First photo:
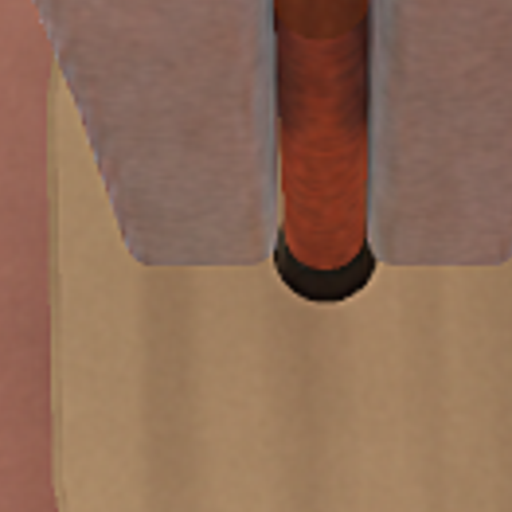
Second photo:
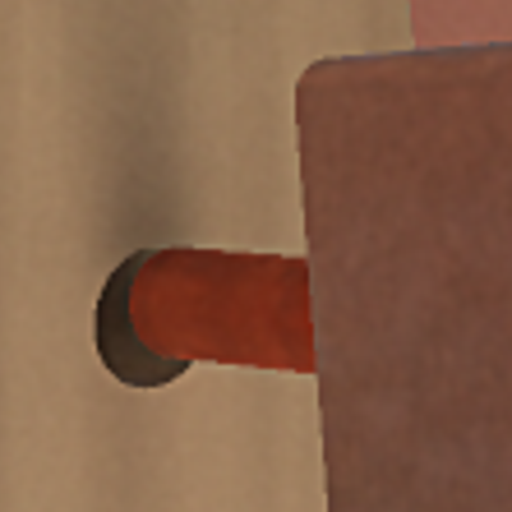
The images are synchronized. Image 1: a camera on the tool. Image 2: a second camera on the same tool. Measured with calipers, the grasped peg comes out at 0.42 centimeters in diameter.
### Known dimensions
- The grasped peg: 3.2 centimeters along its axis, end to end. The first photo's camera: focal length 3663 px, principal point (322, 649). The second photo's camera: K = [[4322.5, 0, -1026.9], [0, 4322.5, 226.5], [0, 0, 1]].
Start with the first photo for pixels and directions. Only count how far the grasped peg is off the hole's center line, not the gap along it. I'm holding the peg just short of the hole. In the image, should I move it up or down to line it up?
down

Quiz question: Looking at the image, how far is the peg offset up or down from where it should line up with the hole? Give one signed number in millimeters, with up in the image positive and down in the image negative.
+0.8 mm

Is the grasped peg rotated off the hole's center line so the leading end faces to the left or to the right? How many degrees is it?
0°

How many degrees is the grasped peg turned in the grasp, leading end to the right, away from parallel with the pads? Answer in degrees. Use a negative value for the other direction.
0

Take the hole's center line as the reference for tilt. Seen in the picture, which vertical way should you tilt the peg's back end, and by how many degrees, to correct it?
Down, 6°
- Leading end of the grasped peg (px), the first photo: (324, 230)
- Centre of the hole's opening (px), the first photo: (325, 251)
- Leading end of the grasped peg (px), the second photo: (175, 302)
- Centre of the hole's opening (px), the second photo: (152, 317)
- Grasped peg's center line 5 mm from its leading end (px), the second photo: (264, 311)
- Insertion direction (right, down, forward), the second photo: [-0.40, -0.14, 0.91]
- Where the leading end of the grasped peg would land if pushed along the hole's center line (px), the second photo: (152, 296)
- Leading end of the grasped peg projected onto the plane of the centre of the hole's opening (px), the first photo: (324, 235)

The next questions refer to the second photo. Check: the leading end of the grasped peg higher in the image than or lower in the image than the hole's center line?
Higher

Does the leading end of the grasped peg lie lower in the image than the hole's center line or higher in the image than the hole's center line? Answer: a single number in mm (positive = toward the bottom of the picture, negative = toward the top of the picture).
-0.7

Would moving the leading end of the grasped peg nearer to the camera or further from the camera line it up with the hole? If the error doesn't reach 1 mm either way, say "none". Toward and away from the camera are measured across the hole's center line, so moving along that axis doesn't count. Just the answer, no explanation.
none
